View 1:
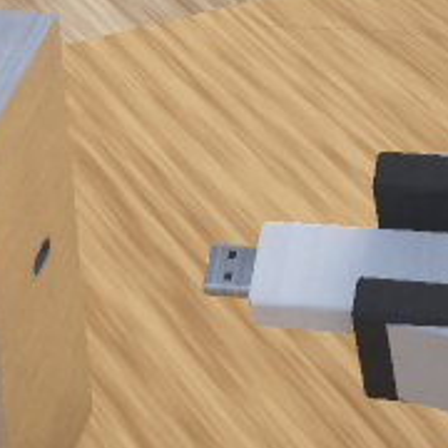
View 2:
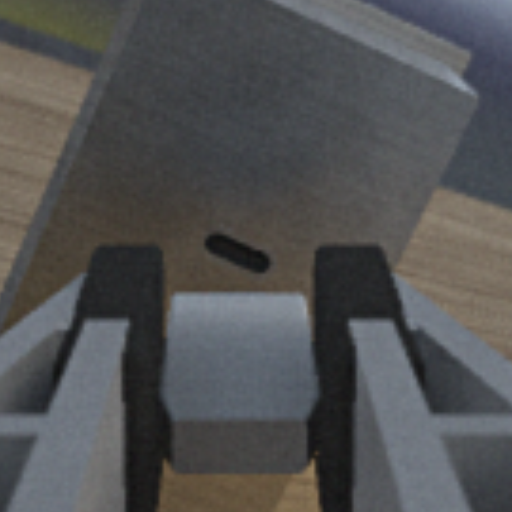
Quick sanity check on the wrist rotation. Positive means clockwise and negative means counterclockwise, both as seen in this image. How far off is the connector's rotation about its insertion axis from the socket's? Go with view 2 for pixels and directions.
-25°
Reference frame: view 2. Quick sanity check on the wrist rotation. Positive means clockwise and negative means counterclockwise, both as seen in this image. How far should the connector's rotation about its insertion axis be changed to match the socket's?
25°
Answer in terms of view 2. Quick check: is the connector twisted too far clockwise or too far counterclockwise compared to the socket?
counterclockwise
